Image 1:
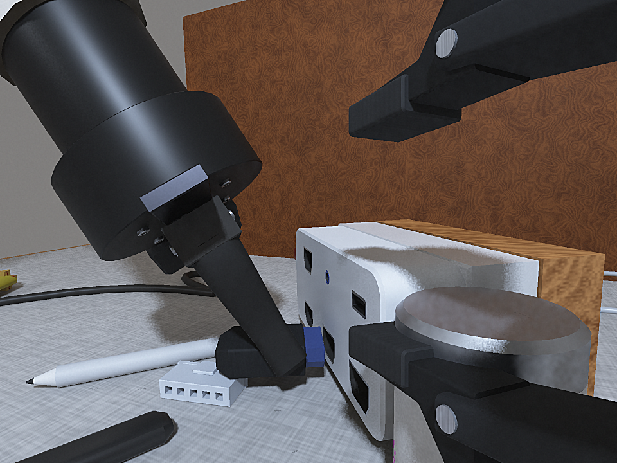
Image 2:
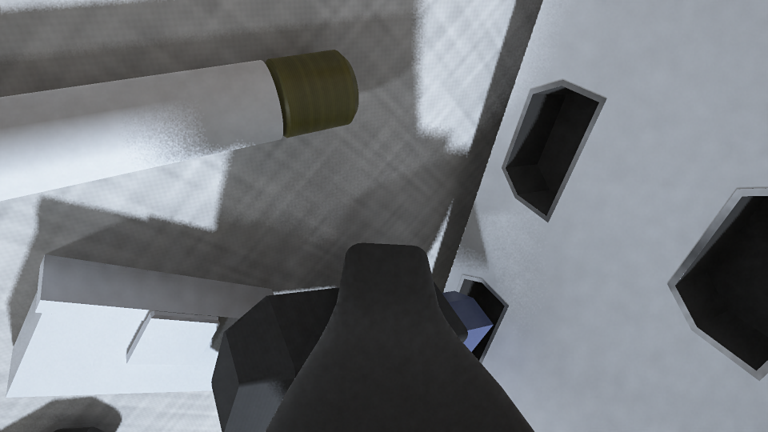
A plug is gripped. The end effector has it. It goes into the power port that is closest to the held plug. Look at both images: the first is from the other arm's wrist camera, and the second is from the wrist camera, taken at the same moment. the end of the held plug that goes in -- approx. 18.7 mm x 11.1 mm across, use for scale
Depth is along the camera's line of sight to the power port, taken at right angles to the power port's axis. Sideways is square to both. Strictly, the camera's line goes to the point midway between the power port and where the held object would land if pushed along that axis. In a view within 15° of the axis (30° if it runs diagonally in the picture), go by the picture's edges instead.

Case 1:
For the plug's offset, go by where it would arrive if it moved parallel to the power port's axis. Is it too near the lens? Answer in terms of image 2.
No
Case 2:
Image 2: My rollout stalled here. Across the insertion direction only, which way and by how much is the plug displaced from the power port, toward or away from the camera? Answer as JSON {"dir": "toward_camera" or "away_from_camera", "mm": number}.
{"dir": "away_from_camera", "mm": 2.0}
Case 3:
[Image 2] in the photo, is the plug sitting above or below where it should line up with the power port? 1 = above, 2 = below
2
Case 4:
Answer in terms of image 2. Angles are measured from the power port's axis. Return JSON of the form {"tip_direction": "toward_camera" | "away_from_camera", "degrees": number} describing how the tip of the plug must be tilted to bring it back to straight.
{"tip_direction": "toward_camera", "degrees": 8}
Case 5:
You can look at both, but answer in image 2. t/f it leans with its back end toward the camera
true
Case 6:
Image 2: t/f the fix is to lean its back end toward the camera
false
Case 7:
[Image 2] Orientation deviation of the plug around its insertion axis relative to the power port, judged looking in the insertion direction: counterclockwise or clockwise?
clockwise
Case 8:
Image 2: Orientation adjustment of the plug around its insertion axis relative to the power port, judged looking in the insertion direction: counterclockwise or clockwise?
counterclockwise
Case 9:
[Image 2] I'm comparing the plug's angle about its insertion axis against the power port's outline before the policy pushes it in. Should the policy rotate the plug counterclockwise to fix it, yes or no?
Yes.
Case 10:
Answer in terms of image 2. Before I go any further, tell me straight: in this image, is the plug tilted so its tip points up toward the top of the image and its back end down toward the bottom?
No
